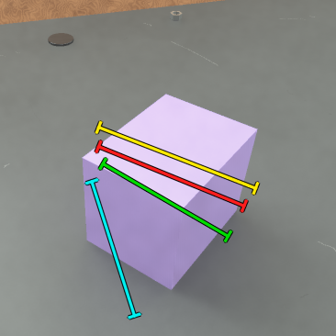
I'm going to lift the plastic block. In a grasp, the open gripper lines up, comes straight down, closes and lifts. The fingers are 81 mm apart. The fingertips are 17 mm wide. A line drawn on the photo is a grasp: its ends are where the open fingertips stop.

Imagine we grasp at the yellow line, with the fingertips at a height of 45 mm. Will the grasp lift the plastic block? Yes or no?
Yes
